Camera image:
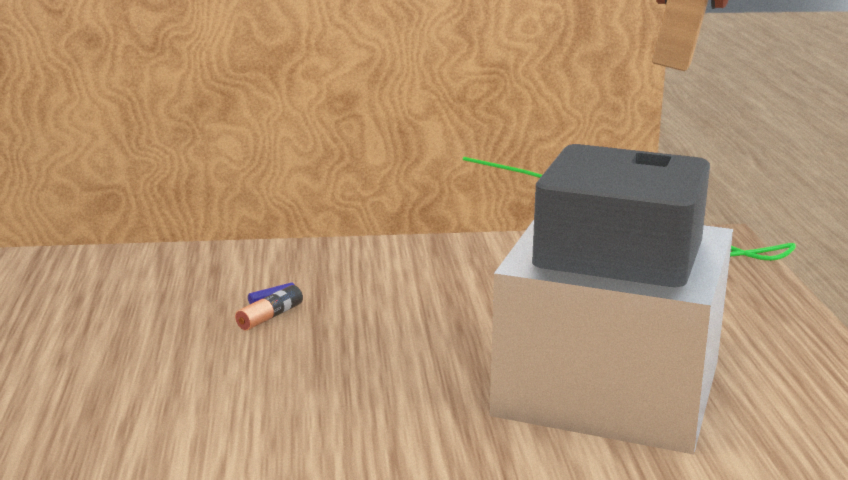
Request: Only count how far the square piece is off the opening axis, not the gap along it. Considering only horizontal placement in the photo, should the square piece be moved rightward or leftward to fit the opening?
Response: It should be moved leftward.

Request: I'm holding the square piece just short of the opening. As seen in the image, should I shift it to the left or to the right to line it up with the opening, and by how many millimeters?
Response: To the left, 6.1 mm

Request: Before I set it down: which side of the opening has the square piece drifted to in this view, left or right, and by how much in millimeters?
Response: Right, 6.1 millimeters

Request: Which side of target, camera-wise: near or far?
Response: Far.

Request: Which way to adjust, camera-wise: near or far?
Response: Near.

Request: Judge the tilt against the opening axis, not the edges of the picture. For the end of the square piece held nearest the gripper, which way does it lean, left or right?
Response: right
